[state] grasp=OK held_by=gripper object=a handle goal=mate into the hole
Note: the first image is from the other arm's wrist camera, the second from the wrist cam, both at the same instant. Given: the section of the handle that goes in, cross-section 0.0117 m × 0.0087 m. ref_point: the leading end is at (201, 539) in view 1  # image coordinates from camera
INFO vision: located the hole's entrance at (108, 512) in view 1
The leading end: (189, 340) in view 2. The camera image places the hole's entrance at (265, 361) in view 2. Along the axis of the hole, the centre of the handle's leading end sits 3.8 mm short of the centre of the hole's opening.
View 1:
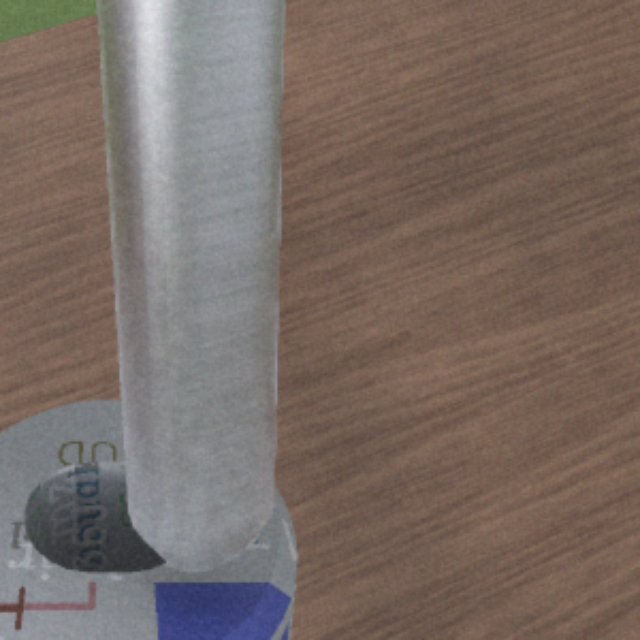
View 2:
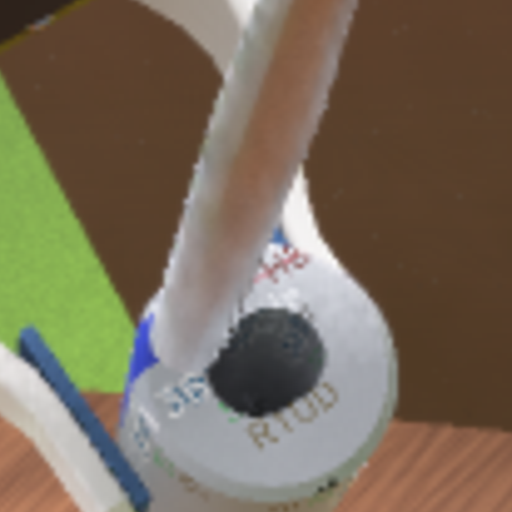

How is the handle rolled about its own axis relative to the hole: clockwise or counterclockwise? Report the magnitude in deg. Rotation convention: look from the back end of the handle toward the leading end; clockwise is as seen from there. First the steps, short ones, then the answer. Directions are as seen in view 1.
Across its leading end, its midline runs from (163, 555) to (238, 524)
Matched to the hole, that would run from (158, 541) to (245, 538)
So it's rolled about 23° counterclockwise
Answer: counterclockwise, 23°
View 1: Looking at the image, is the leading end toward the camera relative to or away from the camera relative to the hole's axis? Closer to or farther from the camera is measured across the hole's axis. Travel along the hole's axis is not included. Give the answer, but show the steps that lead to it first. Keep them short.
View 1: leading end at (201, 539), hole at (108, 512)
View 2: leading end at (189, 340), hole at (265, 361)
Let g be the gap along the axis, d the offset away from view 1's camera, and s the offset to the right in view 1
s ≈ 7.9 mm
In view 1 it looks -2.0 mm out along the axis: 0.7 g + 0.71 d - 0.06 s = -2.0
In view 2 it looks -1.2 mm out along the axis: 0.34 g - 0.57 d - 0.75 s = -1.2
Solving: g = 3.9 mm, d = -6.0 mm
Answer: toward
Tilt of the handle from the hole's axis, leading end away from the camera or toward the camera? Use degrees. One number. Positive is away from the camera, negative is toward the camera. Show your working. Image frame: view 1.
If it were straight, the handle would be seen about 43° from end-on
It's seen about 42° from end-on
Its back end leans 43 - 42 = 1° toward the camera, so its leading end points away from the camera
Answer: 1
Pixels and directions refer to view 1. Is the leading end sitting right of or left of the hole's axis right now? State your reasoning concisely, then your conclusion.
Leading end at (201, 539), hole at (108, 512)
Gap along the axis ≈ 3.8 mm
Pushed straight in, it lands at (200, 575)
Its miss has a component of 92.0 px right
Scale that way ≈ 11.61 px/mm
Offset = 92.0 / 11.61 = 7.9 mm
Answer: right
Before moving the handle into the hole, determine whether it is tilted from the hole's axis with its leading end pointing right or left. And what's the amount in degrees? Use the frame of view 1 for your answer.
right, 3°
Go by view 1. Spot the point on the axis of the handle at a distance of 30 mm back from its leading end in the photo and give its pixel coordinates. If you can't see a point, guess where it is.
(194, 194)
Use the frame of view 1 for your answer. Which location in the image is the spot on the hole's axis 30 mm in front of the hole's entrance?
(104, 207)
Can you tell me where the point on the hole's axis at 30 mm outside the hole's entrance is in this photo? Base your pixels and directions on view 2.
(303, 272)
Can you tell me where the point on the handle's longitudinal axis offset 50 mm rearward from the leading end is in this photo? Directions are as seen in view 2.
(255, 149)
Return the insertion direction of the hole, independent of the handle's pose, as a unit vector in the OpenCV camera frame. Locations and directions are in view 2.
[-0.14, 0.16, 0.98]
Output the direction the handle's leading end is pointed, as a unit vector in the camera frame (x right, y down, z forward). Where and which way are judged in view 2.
[-0.17, 0.19, 0.97]
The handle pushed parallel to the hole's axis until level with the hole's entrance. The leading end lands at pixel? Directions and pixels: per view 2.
(186, 350)
